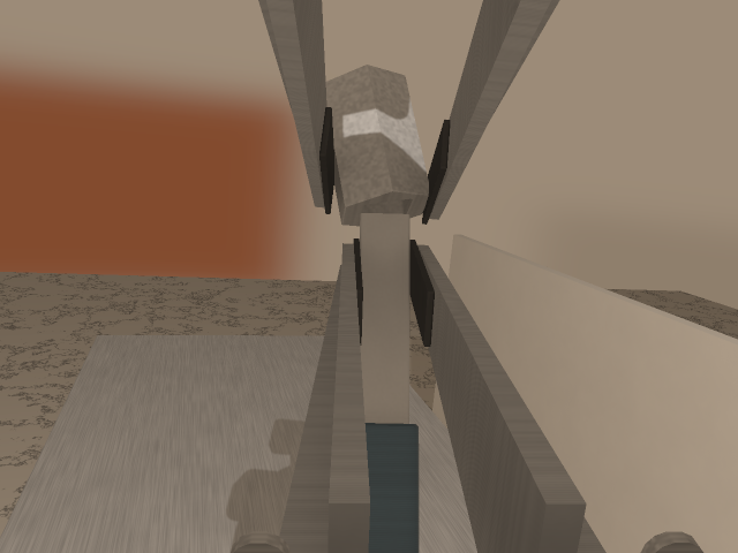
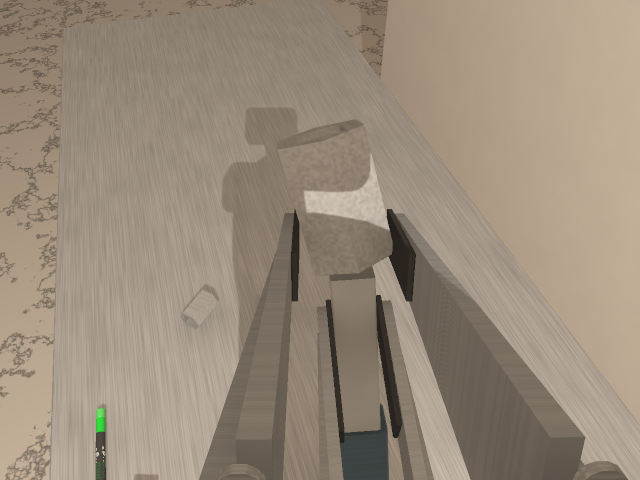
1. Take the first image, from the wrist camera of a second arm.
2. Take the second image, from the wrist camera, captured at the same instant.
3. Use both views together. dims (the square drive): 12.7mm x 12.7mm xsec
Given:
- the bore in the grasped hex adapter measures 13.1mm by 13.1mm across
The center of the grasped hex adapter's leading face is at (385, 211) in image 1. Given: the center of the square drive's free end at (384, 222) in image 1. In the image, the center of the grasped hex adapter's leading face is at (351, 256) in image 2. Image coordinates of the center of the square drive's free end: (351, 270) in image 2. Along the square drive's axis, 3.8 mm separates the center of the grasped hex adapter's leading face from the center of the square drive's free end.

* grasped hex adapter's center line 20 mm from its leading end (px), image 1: (372, 144)
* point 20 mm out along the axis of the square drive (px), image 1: (384, 153)
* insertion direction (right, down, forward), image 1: [-0.02, 0.97, -0.26]
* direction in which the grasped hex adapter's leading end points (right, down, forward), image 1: [0.18, 0.95, -0.25]
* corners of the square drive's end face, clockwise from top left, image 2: (328, 263), (370, 260), (375, 278), (330, 281)
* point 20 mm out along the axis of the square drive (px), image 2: (347, 204)
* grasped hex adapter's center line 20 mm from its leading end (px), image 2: (334, 191)
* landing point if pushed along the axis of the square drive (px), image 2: (352, 268)
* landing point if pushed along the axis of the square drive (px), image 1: (385, 224)

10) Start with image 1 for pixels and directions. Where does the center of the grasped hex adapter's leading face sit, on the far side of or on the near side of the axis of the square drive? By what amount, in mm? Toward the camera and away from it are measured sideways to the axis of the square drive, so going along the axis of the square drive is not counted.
1.7 mm to the far side

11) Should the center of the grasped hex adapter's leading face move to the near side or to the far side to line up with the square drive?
near side

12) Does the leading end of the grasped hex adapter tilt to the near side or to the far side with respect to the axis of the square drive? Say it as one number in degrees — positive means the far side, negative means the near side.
0

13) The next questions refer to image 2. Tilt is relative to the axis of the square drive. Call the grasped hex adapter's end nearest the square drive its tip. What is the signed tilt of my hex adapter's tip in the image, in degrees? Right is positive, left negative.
11°
